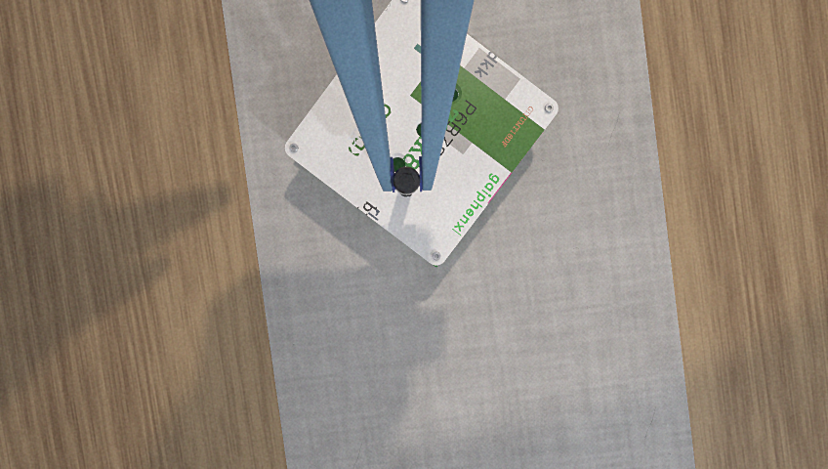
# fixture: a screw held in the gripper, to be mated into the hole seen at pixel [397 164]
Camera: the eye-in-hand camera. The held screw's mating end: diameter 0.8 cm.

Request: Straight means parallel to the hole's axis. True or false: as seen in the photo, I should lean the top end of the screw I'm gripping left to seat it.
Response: True
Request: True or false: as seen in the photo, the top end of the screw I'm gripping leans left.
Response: False
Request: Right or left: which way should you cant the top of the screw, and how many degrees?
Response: Left, 3 degrees
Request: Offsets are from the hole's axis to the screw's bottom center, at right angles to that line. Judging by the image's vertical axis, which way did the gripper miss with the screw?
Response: Down
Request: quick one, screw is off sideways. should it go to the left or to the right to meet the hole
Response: to the left
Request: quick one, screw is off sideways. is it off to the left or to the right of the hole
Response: to the right
